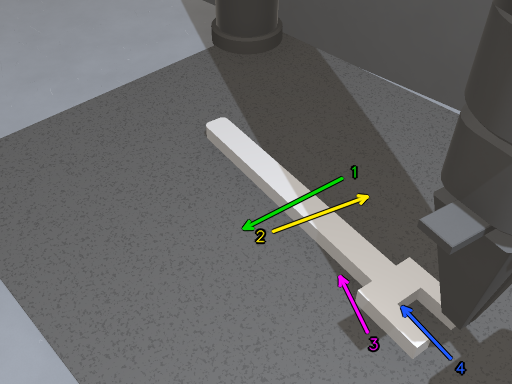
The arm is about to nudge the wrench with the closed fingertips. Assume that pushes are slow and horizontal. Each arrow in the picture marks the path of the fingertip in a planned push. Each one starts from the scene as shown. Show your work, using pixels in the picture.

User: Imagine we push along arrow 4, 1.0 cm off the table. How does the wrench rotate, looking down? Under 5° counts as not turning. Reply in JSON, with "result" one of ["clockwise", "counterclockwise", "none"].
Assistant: Center of mass: (316, 218)
Path: (450, 358) to (402, 307)
The line of the push goes through the center of mass.
That leaves almost no lever to turn it.
Answer: {"result": "none"}

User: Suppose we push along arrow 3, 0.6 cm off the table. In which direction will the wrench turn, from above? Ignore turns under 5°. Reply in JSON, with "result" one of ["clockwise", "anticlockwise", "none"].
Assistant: Center of mass: (316, 218)
Path: (367, 332) to (340, 276)
Looking along the push, its line passes 0.3 cm left of the center of mass.
That leaves almost no lever to turn it.
Answer: {"result": "none"}
